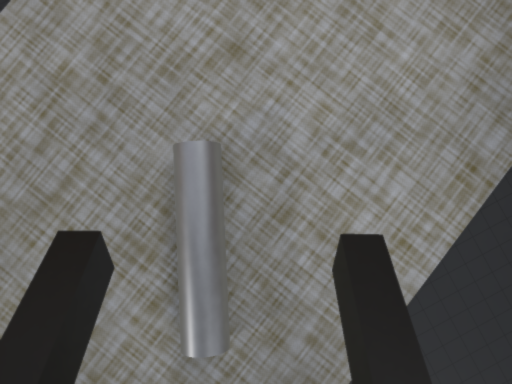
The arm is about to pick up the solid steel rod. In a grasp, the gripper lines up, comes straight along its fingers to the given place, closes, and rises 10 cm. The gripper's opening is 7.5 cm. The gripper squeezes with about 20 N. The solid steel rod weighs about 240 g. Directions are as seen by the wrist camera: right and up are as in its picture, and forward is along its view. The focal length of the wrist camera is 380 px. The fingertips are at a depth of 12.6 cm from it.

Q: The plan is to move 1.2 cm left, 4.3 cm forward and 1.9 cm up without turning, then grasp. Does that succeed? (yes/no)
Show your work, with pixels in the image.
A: Open fingertips: (119, 189) and (287, 191)
Their height above the table: 0.9 cm
Way in: clear.
The fingers overlap it by 2.7 cm from their tips.
Width at the pads: 2.1 cm
Once gripped, the pads press on it head-on.
Weight: about 240 g
Center of mass: (201, 245)
The pads can hold that.
Answer: yes

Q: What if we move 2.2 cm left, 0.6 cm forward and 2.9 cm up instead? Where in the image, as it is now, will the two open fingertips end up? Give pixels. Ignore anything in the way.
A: (54, 159) and (269, 162)

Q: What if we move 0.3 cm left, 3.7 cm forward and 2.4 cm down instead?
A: (136, 289) and (311, 291)

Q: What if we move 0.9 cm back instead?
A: (98, 250) and (341, 252)

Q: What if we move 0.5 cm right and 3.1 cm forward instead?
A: (149, 235) and (331, 237)

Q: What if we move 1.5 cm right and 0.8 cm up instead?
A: (156, 220) and (381, 223)

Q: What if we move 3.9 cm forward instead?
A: (145, 233) and (316, 235)

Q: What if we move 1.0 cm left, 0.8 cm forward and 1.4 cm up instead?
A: (89, 203) and (302, 206)
